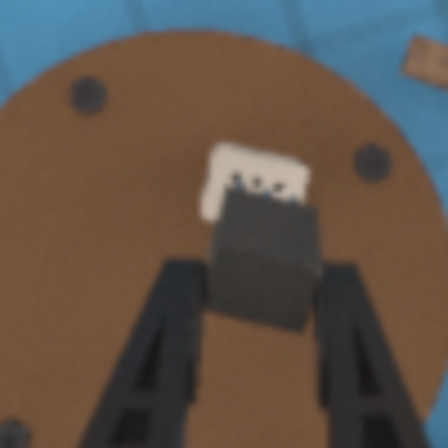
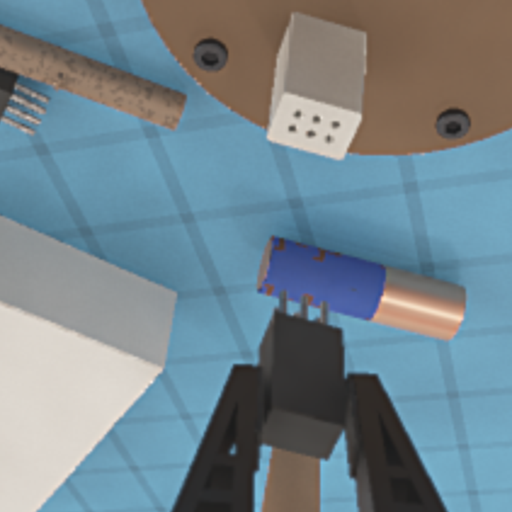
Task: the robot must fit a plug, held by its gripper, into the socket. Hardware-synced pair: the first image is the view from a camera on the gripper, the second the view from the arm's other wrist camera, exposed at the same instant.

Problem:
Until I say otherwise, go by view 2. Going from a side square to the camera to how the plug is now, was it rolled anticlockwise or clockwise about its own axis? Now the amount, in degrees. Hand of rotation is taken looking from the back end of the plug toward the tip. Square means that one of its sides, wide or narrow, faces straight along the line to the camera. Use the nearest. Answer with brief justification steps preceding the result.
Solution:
Across its tip, its midline runs from (277, 300) to (323, 313)
Square to the camera, that would run from (276, 307) to (324, 306)
So it's rolled about 19° clockwise
Answer: clockwise, 19°

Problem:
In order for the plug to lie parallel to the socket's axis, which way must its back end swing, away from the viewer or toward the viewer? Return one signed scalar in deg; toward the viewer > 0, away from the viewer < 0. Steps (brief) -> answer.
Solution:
If it were straight, the plug would be seen about 50° from end-on
It's seen about 38° from end-on
Its back end leans 50 - 38 = 12° toward the viewer, so its tip points away from the viewer
Answer: -12

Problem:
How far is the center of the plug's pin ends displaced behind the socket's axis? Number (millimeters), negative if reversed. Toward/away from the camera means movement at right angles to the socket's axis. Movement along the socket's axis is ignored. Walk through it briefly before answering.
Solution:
Tip at (300, 307), socket at (313, 127)
Gap along the axis ≈ 41.6 mm
Pushed straight in, it lands at (316, 135)
Its miss has a component of 7.5 px away from the viewer
Scale that way ≈ 4.27 px/mm
Offset = 7.5 / 4.27 = 1.8 mm
Answer: 1.8

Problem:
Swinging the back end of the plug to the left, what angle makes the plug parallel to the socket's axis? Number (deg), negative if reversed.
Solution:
3

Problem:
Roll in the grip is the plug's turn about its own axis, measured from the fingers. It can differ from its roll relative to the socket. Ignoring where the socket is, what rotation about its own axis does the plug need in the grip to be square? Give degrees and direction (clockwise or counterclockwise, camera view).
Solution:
13° counterclockwise

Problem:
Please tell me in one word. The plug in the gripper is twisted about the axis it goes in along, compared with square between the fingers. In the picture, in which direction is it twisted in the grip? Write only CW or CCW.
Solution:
CW
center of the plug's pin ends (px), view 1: (263, 206)
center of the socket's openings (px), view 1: (255, 193)
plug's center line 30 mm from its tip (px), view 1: (262, 289)
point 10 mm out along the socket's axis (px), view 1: (258, 198)
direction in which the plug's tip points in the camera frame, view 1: [0.00, -0.21, 0.98]
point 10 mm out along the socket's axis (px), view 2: (310, 165)
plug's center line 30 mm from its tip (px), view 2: (300, 433)
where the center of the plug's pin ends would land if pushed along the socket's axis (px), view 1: (251, 182)

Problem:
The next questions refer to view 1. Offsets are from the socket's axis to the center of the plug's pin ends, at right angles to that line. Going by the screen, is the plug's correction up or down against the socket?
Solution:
The correction is down on the screen.

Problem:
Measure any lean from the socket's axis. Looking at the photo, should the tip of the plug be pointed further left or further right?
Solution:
It should be pointed further left.

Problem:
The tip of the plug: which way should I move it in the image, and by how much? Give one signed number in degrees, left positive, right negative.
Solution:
3°
